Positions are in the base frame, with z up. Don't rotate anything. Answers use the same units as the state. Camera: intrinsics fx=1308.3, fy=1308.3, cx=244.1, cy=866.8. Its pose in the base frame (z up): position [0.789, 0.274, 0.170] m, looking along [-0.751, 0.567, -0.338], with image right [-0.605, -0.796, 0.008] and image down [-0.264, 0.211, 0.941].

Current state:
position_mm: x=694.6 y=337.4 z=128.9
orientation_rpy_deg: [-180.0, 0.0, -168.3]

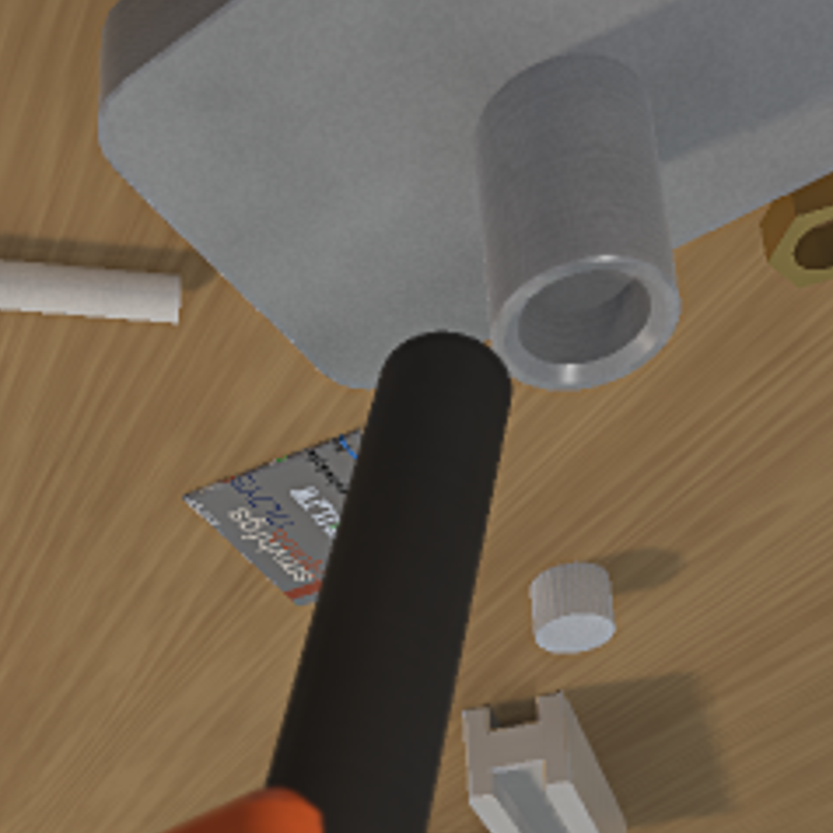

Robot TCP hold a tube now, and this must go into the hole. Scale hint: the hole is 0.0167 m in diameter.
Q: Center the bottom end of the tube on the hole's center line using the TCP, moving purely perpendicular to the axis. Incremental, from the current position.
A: x=-16.9 y=-11.8 z=0.0
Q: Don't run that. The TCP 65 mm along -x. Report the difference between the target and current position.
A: x=-65.0 y=0.0 z=0.0
